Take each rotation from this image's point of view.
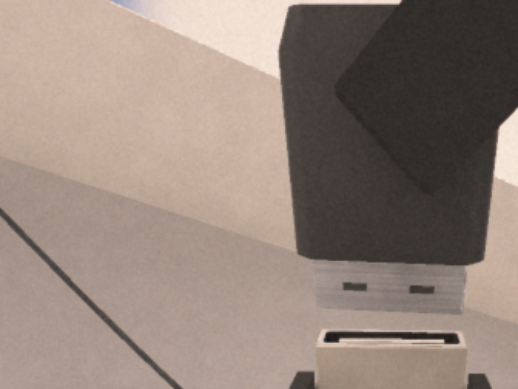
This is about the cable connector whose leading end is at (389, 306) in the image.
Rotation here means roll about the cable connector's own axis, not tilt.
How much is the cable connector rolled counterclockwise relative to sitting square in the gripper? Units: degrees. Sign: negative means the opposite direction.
-5

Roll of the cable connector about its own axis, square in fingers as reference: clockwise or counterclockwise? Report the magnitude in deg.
clockwise, 5°
